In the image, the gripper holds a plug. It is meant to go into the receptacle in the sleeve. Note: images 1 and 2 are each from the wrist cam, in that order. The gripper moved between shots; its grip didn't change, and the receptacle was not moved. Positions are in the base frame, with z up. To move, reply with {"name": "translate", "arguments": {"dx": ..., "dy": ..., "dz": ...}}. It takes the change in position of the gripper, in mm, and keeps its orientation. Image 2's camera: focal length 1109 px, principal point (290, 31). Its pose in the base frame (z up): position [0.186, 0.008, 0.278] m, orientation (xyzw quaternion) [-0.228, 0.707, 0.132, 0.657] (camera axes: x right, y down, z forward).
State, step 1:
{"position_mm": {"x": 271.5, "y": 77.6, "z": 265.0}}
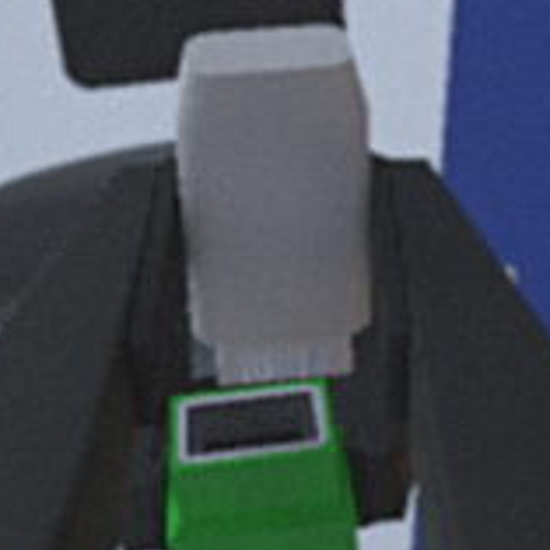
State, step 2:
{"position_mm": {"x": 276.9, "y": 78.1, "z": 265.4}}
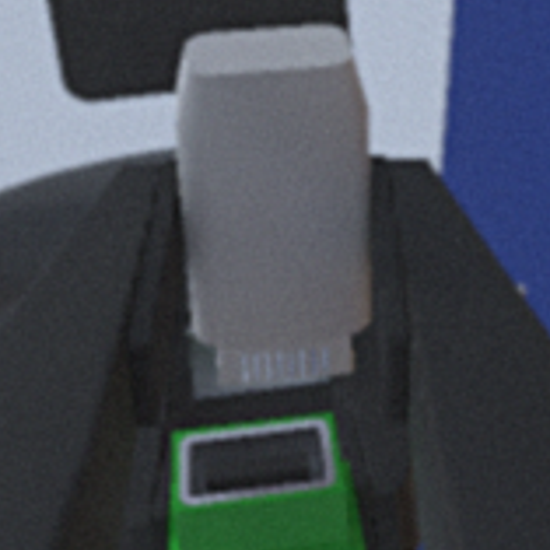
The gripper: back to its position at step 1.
{"name": "translate", "arguments": {"dx": -5.4, "dy": -0.5, "dz": -0.4}}
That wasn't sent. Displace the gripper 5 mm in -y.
{"name": "translate", "arguments": {"dx": 0.0, "dy": -5.0, "dz": 0.0}}
